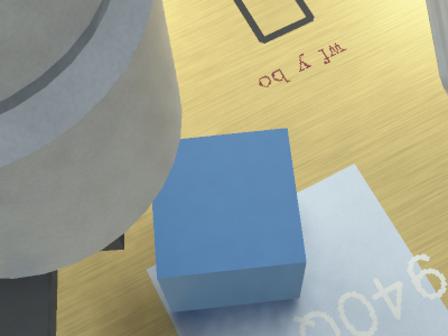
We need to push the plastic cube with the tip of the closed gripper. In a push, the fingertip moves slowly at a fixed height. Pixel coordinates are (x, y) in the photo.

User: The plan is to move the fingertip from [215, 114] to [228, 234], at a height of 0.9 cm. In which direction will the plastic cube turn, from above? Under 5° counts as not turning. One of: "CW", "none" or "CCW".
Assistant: none
